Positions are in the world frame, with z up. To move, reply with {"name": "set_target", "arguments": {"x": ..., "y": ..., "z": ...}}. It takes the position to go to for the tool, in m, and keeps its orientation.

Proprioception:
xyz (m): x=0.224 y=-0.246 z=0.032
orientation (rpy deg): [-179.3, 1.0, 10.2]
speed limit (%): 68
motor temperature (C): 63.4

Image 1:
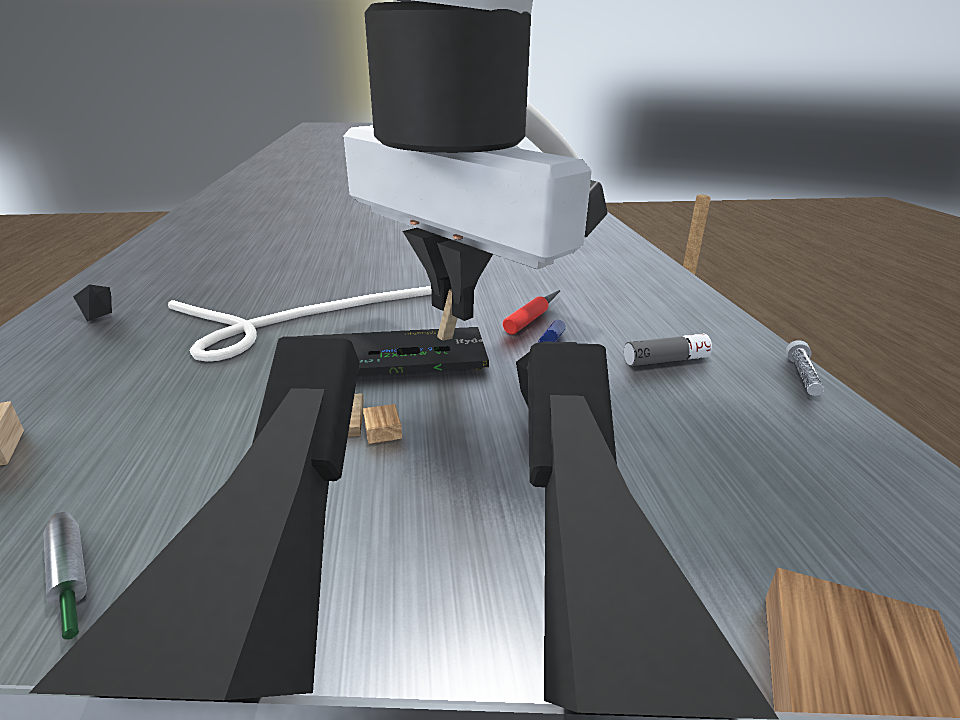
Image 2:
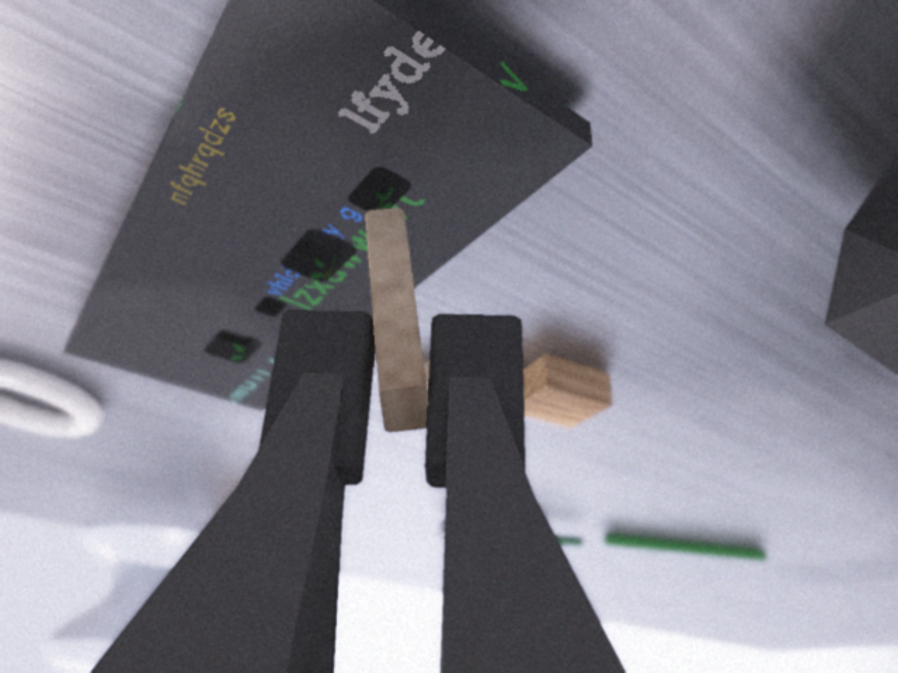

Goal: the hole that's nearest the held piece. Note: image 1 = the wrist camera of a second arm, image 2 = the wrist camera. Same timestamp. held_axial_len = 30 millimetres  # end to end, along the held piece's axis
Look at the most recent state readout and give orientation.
[-179.3, 1.0, 10.2]
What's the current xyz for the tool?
x=0.224 y=-0.246 z=0.032
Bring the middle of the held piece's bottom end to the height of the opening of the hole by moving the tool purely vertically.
{"name": "set_target", "arguments": {"x": 0.224, "y": -0.246, "z": 0.024}}
